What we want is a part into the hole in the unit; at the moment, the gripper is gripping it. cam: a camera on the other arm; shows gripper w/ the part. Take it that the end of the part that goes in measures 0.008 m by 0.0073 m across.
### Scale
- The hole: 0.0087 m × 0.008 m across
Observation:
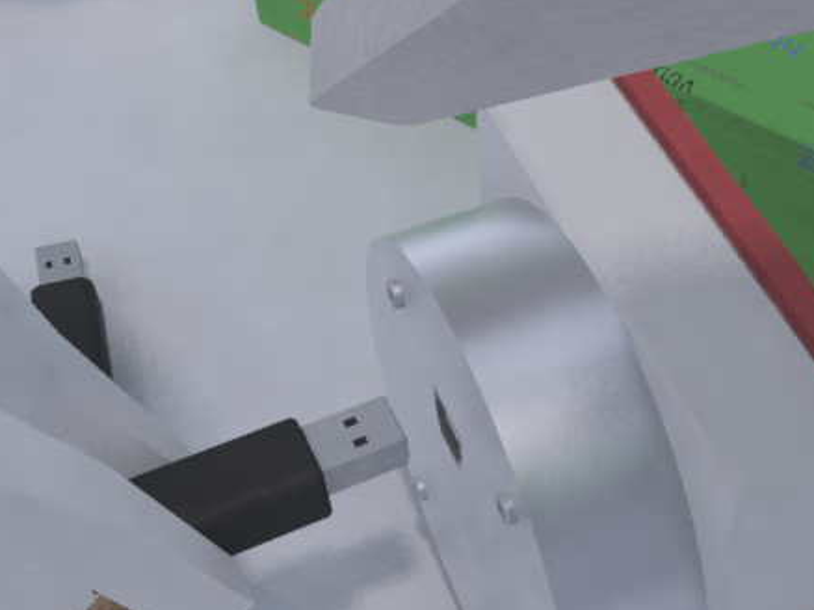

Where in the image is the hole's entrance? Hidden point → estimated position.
(448, 431)
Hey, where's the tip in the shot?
(398, 432)
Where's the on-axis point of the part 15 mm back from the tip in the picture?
(292, 474)
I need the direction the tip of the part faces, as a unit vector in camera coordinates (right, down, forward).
[0.90, -0.37, 0.25]
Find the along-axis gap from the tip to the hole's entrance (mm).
6.5
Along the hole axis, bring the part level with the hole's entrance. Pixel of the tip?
(444, 417)
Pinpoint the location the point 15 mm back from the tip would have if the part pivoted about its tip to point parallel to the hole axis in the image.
(291, 469)
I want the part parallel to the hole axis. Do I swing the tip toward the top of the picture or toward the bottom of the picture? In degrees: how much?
2 deg down
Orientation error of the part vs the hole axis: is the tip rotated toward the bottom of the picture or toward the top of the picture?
up
